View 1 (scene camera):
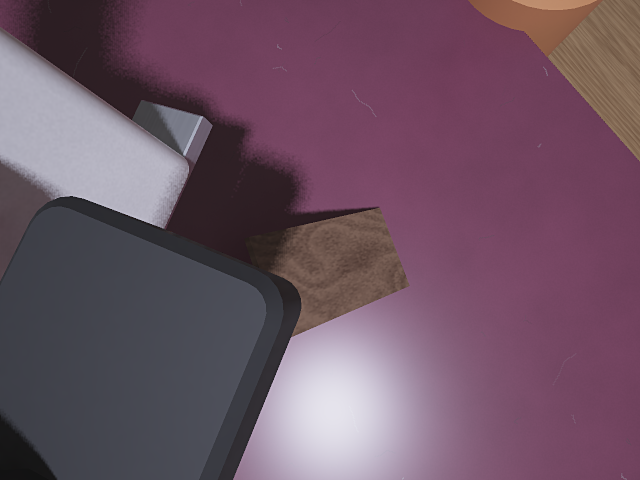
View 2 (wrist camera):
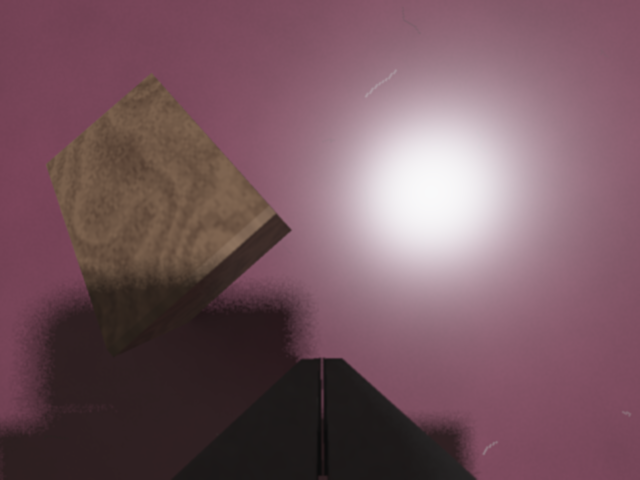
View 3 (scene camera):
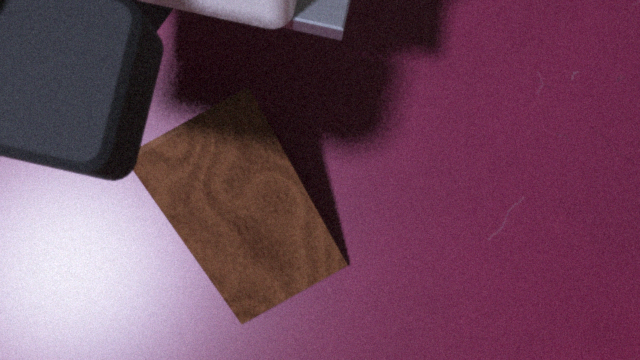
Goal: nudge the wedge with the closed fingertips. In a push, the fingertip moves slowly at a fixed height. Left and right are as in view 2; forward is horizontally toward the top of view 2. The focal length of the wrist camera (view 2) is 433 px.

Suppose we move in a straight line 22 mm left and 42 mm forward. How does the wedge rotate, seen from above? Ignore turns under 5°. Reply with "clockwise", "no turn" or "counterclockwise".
counterclockwise

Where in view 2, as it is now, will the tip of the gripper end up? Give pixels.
(222, 183)

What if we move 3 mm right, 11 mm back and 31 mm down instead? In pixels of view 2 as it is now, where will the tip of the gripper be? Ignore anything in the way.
(333, 383)
